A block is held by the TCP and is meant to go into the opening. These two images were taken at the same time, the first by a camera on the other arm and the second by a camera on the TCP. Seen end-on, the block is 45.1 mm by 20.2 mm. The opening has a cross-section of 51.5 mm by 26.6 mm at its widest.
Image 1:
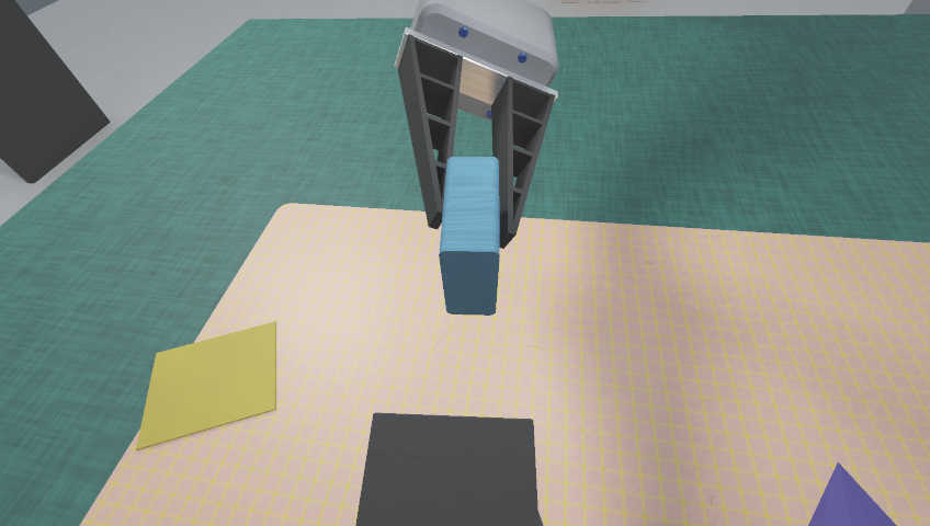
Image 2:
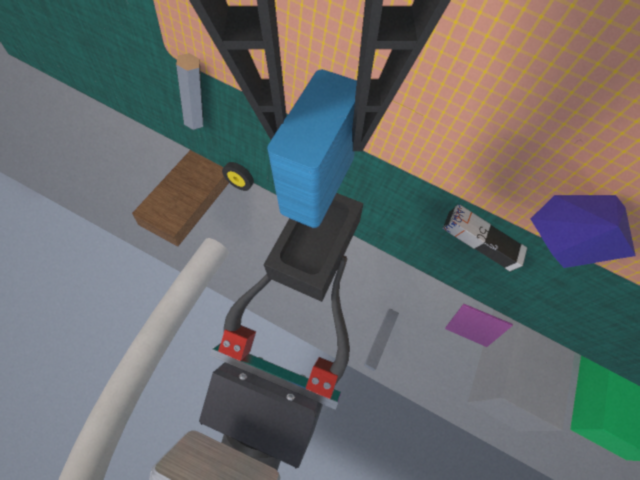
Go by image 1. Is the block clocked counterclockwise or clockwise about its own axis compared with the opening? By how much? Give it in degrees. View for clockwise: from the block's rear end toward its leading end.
0°
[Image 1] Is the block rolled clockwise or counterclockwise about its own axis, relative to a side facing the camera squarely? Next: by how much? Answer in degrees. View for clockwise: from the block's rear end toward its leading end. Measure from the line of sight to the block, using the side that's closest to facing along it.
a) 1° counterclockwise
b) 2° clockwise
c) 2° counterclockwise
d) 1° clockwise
b
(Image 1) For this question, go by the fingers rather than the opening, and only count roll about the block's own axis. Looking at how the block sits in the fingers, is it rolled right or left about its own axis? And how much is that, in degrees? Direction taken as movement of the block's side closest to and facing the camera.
Left, 25°
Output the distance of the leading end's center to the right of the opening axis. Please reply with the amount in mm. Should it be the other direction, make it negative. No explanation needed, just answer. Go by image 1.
+2
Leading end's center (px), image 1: [470, 287]
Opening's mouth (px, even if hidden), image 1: [457, 443]
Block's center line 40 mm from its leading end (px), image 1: [473, 205]
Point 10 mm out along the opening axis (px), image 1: [459, 408]
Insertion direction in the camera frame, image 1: [-0.05, 0.83, -0.56]
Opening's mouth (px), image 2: [315, 232]
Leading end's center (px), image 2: [318, 183]
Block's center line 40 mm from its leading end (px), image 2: [317, 124]
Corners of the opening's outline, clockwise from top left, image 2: [313, 191], [352, 206], [317, 277], [276, 259]
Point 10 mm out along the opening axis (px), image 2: [315, 224]
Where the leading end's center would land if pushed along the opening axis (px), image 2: [318, 233]
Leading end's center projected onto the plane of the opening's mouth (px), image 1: [464, 443]
